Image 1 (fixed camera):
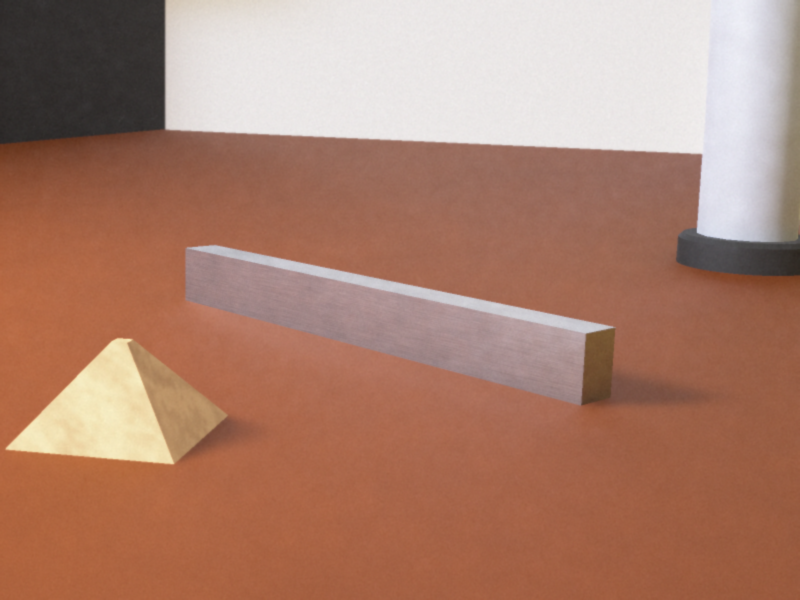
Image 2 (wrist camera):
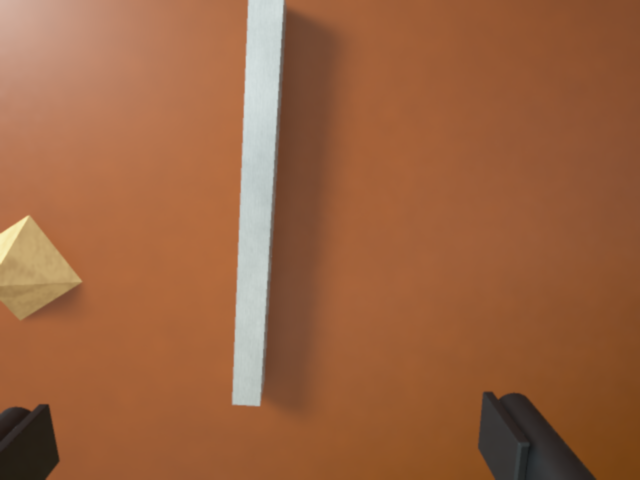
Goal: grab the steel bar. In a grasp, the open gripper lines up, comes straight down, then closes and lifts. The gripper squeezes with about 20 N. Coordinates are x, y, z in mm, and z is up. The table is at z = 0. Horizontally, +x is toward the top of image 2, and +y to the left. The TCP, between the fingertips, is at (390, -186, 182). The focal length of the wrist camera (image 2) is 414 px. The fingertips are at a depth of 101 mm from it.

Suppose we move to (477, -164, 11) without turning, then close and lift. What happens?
It swings in the fingers, since they grip too far from its center of mass.

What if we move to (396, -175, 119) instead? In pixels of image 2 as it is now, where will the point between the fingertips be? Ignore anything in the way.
(255, 304)

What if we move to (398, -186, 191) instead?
(265, 422)

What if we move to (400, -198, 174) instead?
(318, 370)

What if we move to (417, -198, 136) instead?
(315, 264)
